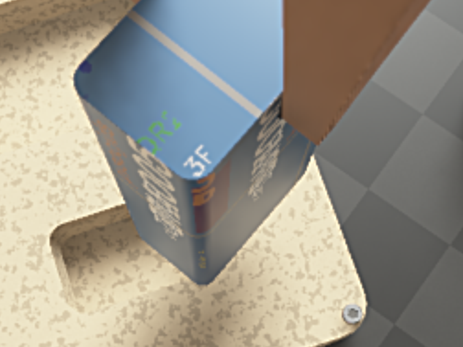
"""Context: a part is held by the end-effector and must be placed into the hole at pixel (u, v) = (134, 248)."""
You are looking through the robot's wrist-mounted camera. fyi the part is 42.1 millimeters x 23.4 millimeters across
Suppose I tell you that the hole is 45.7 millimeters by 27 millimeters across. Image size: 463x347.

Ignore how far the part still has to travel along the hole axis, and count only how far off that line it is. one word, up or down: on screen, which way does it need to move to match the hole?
down
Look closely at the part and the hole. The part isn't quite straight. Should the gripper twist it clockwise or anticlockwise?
clockwise
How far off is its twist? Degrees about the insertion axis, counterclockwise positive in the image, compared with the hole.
+31
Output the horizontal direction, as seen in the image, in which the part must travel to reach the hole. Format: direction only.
left
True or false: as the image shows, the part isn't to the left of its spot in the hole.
True
